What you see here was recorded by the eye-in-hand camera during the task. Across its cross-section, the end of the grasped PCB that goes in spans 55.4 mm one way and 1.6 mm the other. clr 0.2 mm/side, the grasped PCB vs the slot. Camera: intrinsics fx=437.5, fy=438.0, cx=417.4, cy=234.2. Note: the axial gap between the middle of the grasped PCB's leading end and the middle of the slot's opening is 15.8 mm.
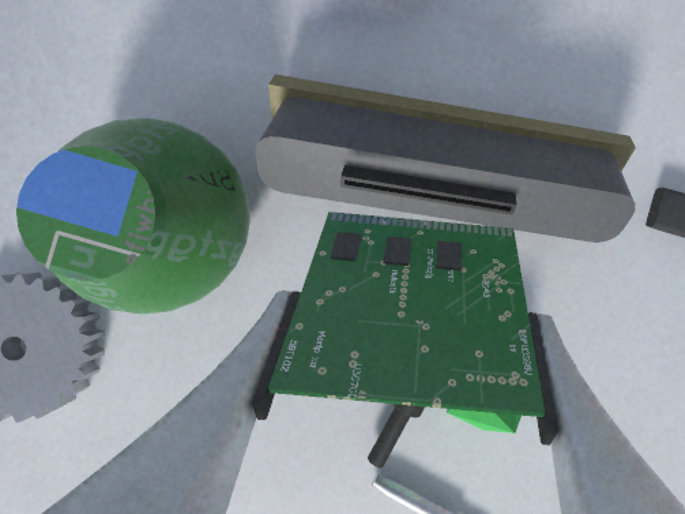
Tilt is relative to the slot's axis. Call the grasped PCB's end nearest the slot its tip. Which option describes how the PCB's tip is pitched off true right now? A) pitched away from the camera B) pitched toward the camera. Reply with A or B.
A
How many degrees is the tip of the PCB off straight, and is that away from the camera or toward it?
4°, away from the camera
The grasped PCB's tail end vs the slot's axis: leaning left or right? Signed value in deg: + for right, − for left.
+1
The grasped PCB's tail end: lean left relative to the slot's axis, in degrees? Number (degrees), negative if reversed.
-1
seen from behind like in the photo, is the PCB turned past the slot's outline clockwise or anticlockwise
anticlockwise
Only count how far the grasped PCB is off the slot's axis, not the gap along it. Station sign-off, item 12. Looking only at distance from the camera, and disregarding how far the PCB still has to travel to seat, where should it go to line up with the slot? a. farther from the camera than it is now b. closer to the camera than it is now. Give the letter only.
a
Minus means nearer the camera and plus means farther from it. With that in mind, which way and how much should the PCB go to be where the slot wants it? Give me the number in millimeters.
+3 mm
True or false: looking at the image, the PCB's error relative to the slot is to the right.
False
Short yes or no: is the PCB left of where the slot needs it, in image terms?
Yes
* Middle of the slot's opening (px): (428, 195)
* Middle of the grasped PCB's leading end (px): (421, 221)
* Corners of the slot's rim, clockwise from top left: (345, 180), (510, 206), (508, 211), (345, 184)
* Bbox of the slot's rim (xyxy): [345, 180, 510, 211]
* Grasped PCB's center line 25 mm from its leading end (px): (416, 282)
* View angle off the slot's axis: 40°
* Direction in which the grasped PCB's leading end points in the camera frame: [0.06, -0.65, 0.76]
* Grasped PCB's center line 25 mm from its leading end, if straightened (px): (414, 287)
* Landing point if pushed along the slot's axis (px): (424, 188)
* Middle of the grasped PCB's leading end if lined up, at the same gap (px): (425, 229)
